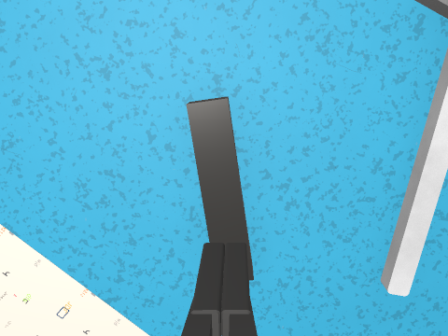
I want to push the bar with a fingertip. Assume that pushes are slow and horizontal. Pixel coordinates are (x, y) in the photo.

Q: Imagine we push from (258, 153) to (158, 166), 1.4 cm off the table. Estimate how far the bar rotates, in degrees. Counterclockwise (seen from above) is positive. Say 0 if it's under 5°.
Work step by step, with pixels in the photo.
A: In the photo, it goes mostly left.
The center of mass is at (222, 192).
The push's line passes above the center of mass.
Pushing left, above the center of mass, turns it counterclockwise.
Answer: 48
